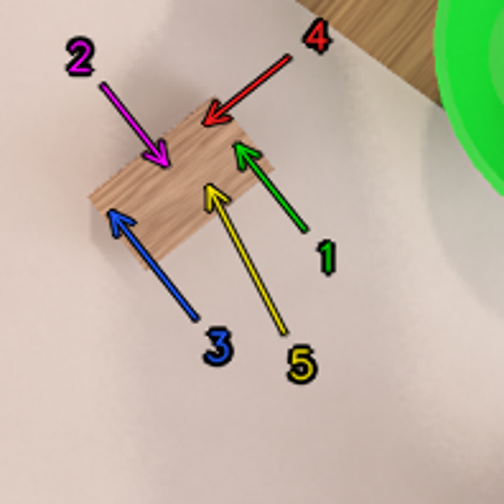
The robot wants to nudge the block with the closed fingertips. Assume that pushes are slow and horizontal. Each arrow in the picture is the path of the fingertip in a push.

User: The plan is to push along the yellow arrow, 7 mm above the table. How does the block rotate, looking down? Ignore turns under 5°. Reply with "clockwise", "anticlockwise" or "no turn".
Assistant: anticlockwise
